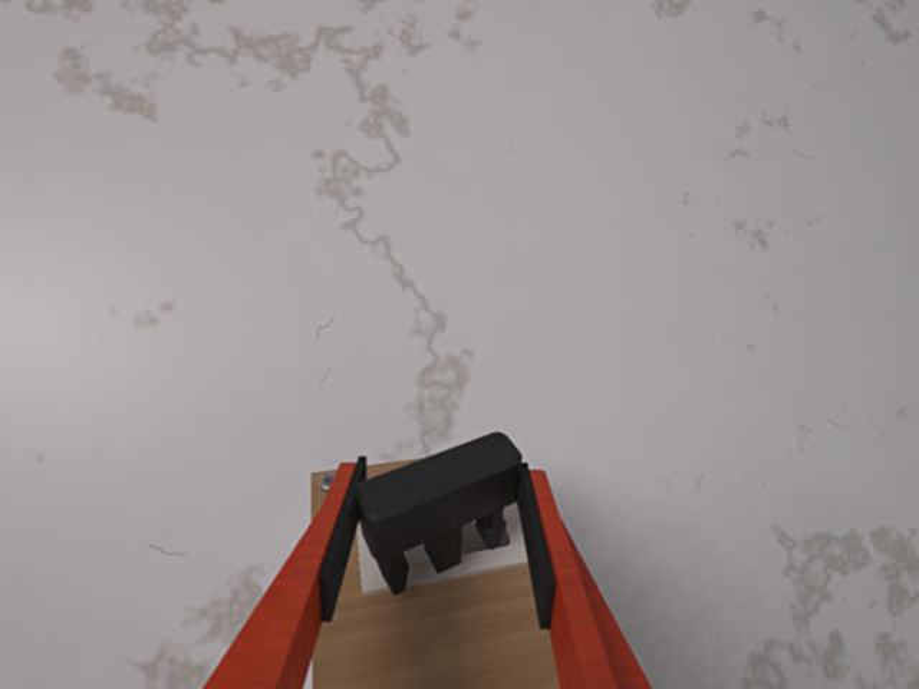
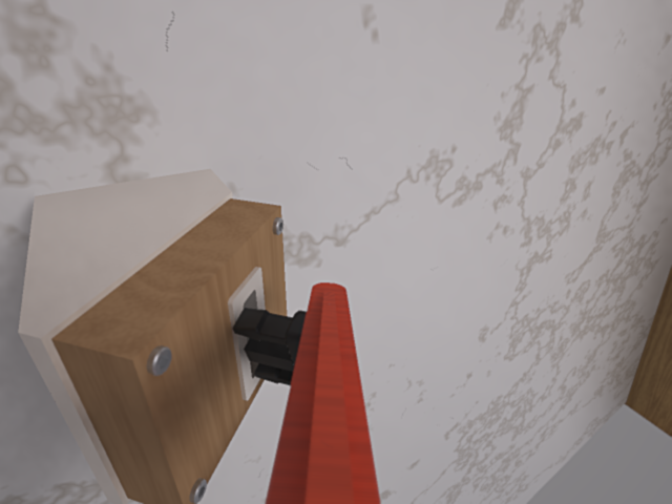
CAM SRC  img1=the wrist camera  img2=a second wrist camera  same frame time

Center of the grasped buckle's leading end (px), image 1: (442, 556)
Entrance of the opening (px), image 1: (444, 541)
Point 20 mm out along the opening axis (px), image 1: (447, 489)
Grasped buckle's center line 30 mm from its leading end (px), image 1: (441, 478)
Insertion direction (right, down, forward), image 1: [-0.05, 0.83, 0.55]
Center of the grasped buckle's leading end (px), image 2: (250, 344)
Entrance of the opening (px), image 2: (253, 336)
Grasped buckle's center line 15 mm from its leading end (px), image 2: (293, 354)
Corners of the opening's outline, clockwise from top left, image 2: (255, 287), (263, 361), (252, 380), (242, 304)
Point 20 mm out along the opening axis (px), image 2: (309, 348)
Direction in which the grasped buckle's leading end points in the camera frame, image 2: [-0.95, -0.14, 0.27]
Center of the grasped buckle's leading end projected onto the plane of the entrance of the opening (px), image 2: (245, 343)
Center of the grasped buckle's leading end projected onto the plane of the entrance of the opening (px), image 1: (442, 561)

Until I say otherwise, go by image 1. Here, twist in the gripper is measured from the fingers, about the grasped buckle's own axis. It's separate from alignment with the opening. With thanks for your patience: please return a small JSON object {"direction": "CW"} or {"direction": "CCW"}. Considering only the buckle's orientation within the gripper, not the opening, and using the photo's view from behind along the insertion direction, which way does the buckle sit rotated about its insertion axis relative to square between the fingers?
{"direction": "CCW"}

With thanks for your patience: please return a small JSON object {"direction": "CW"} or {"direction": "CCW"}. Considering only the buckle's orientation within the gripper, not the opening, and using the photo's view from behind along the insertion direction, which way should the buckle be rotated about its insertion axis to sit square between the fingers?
{"direction": "CW"}

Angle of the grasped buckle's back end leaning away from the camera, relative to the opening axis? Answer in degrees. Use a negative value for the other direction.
-2.8

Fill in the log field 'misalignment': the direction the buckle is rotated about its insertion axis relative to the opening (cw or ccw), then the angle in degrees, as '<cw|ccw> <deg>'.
ccw 14.3

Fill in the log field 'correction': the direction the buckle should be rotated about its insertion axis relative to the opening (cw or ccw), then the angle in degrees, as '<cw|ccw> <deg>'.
cw 14.3

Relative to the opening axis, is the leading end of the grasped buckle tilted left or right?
Right

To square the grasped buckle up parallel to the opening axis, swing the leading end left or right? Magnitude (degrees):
Left, 2.0°

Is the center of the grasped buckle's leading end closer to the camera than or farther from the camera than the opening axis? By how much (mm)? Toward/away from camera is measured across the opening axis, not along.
Closer, 5.8 mm

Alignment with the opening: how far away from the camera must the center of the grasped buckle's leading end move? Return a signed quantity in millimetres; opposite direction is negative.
5.8

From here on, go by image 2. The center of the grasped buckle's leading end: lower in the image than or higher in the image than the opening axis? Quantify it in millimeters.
Lower, 2.9 mm

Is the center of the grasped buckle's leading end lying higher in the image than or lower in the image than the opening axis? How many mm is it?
Lower, 2.9 mm

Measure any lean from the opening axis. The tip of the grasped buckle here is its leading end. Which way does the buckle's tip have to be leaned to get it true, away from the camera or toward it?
Toward

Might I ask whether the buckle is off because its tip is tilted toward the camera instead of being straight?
No
